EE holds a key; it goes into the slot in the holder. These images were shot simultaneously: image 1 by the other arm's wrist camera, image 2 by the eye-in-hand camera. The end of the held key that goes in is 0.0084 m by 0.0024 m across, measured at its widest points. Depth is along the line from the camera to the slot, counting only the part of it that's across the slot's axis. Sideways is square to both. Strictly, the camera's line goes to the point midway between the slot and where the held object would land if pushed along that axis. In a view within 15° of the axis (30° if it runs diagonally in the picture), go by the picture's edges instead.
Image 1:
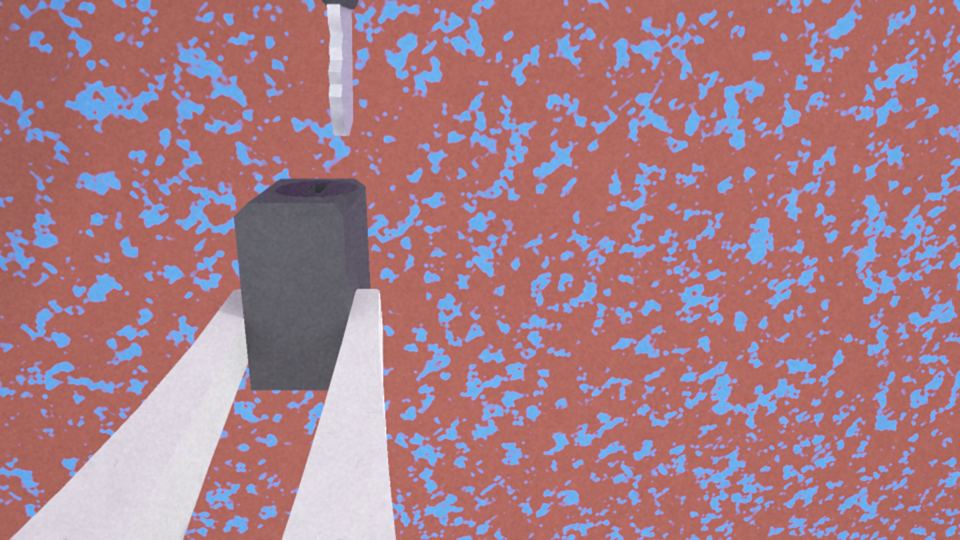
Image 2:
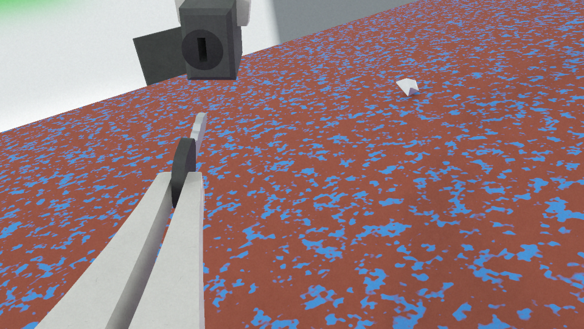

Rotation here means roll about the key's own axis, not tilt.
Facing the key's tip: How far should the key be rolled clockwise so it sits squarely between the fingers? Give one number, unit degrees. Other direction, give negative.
6
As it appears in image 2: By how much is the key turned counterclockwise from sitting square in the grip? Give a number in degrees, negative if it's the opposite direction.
-6
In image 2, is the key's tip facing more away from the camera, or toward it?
away
